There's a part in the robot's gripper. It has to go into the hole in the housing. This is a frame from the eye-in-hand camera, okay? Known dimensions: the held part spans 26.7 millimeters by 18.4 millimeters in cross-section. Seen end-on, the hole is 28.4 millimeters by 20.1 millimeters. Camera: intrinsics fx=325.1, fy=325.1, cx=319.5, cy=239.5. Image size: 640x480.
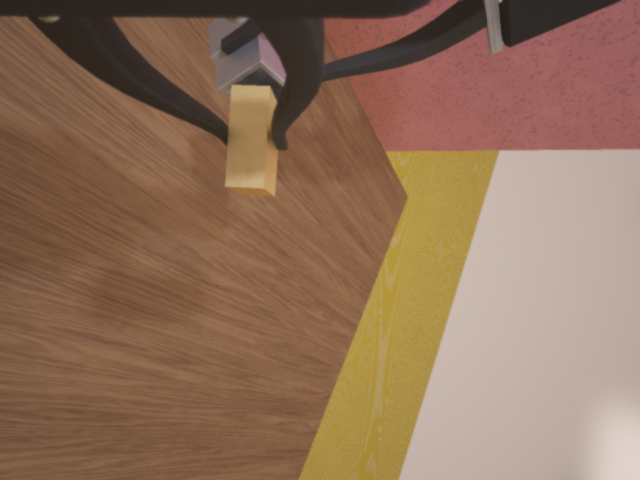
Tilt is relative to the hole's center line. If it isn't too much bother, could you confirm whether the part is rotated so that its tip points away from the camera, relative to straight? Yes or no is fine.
No
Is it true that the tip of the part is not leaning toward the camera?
No
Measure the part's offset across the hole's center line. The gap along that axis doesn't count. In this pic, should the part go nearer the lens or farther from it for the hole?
Farther
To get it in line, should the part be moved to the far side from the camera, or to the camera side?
To the far side from the camera, 5 mm.
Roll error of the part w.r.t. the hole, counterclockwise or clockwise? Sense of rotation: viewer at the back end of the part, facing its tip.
clockwise
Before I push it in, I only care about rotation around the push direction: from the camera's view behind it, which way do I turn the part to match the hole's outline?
Counterclockwise
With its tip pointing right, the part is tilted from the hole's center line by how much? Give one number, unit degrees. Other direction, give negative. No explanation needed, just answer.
9
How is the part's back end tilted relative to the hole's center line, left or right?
left
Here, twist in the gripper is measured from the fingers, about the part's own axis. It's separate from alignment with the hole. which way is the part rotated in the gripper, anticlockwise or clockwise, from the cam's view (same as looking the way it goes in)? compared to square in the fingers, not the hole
anticlockwise
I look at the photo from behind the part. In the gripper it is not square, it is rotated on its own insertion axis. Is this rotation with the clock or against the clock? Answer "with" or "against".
against
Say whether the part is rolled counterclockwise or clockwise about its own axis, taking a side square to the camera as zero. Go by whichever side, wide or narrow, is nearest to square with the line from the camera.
counterclockwise
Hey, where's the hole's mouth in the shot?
(264,95)
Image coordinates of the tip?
(257,98)
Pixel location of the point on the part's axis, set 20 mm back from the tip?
(255,137)
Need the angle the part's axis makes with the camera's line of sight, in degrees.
67
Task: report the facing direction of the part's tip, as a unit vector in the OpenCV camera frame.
[0.06, -1.00, 0.00]
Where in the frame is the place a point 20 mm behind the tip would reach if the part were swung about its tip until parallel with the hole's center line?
(261,133)
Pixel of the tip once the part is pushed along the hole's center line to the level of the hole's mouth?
(256,89)
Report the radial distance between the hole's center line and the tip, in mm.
6
